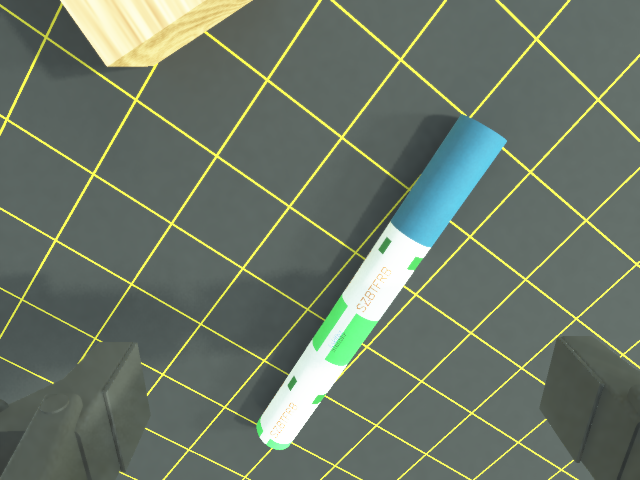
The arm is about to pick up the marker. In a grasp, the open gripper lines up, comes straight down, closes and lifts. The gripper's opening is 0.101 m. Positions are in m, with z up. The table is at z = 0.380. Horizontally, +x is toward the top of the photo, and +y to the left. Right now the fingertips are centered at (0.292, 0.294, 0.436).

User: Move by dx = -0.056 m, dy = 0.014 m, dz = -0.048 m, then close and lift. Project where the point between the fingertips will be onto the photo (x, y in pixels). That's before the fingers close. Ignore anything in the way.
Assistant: (299, 409)

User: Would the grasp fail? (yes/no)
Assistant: no

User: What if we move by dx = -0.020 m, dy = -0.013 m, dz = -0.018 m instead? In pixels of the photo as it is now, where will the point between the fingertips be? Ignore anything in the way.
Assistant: (383, 387)

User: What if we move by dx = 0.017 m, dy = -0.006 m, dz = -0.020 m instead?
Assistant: (366, 278)
